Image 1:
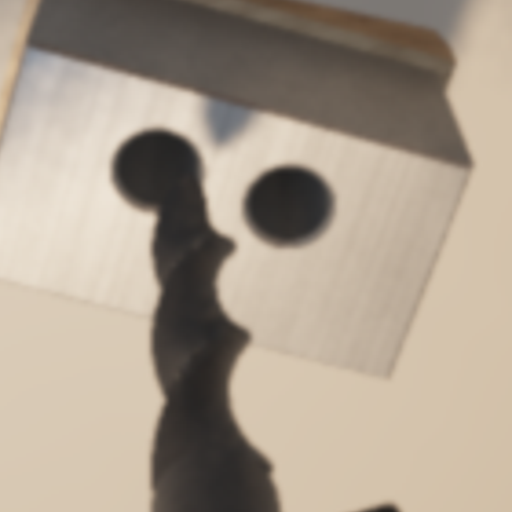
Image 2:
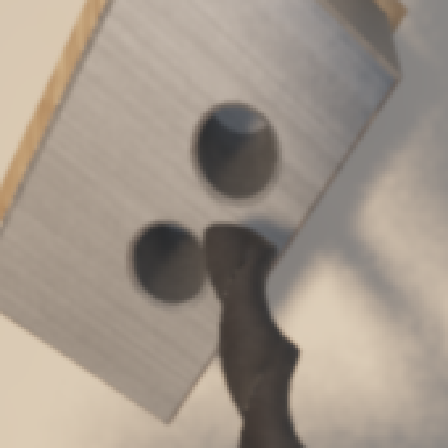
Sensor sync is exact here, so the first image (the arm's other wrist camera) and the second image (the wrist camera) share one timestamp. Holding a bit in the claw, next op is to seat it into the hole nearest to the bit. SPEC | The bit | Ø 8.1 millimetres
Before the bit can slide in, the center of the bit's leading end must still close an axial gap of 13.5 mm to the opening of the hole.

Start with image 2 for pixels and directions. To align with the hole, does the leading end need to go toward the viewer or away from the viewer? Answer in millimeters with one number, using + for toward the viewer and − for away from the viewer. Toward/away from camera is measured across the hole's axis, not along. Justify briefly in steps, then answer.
Image 2: leading end at (239, 242), hole at (236, 156)
Image 1: leading end at (191, 212), hole at (157, 171)
Let g be the gap along the axis, d the offset away from image 2's camera, and s the offset to the right in image 2
s ≈ 1.0 mm
In image 2 it looks 7.8 mm out along the axis: 0.28 g + 0.96 d - 0.01 s = 7.8
In image 1 it looks 3.8 mm out along the axis: 0.43 g - 0.26 d - 0.86 s = 3.8
Solving: g = 13.4 mm, d = 4.2 mm
Answer: 4.2

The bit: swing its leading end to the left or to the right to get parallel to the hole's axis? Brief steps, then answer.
Leading end at (239, 242)
30 mm back along its center line: (268, 397)
If it were straight, that would be at (230, 370)
The difference has a component of 40.9 px to the right
At about 10.88 px/mm, that's 40.9 / 10.88 = 3.8 mm
Its tail end leans asin(3.8 / 30) = 7° that way, so its leading end points to the left
Answer: Right

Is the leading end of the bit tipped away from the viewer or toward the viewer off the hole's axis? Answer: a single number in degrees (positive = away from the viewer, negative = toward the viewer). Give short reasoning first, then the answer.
Leading end at (239, 242)
30 mm back along its center line: (268, 397)
If it were straight, that would be at (230, 370)
The difference has a component of 22.5 px away from the viewer
At about 10.59 px/mm, that's 22.5 / 10.59 = 2.1 mm
Its tail end leans asin(2.1 / 30) = 4° that way, so its leading end points toward the viewer
Answer: -4

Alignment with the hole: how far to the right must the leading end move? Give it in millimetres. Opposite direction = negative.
-1.0
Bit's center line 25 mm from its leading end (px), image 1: (199, 313)
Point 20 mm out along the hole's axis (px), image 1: (149, 261)
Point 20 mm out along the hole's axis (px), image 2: (230, 221)
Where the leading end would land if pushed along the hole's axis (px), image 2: (242, 198)
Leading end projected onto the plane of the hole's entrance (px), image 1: (193, 155)
